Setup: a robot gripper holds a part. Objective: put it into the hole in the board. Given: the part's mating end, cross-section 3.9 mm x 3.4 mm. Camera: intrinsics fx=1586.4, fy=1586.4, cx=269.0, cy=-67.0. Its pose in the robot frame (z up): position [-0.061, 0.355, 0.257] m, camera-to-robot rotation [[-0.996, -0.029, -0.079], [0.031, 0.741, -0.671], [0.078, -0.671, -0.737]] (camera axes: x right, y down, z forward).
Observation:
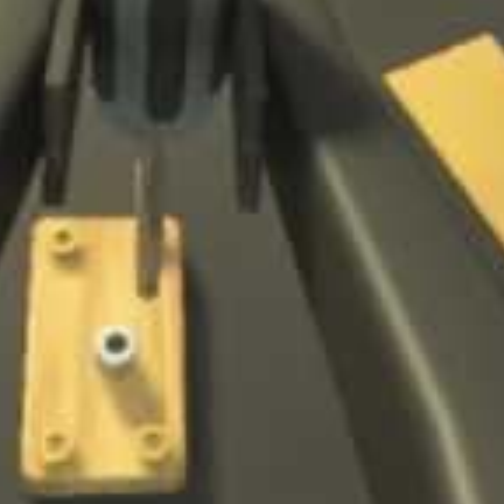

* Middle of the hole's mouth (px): (116, 343)
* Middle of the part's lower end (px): (147, 289)
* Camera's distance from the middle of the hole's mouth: 27.8 cm
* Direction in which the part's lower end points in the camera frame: [-0.08, 0.50, 0.86]
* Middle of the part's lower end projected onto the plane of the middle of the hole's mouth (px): (143, 378)
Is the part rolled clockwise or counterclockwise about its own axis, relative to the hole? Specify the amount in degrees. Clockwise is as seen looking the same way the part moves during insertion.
Hard to tell from this view: somewhere between 18° clockwise and 21° counterclockwise. A closer look or another angle would help.
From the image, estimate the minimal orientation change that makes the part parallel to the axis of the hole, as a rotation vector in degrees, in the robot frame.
[12, 0, 0]
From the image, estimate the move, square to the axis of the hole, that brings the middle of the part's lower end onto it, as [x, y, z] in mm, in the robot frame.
[4.8, -6.3, 0.0]
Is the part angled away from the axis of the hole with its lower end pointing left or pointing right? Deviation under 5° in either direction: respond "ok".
ok
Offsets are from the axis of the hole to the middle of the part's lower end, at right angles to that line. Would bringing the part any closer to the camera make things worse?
Yes
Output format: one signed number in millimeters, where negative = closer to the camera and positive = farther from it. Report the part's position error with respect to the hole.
-6.3
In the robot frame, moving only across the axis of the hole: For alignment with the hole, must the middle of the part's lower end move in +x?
Yes
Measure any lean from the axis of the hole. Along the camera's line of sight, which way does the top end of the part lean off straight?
Toward the camera
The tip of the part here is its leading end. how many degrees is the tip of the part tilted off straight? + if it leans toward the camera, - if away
-12°
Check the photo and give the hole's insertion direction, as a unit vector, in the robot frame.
[0.00, 0.00, -1.00]
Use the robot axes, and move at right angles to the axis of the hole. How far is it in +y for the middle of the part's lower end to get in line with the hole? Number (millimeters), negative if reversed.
-6.3
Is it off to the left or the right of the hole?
right
